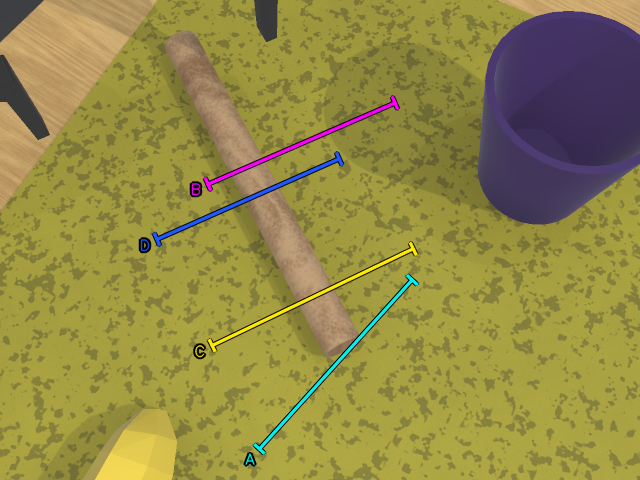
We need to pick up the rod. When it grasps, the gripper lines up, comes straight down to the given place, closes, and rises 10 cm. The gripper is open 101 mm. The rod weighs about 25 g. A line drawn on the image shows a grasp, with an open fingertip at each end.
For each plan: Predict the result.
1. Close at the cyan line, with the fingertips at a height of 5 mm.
It slips out as the fingers close.
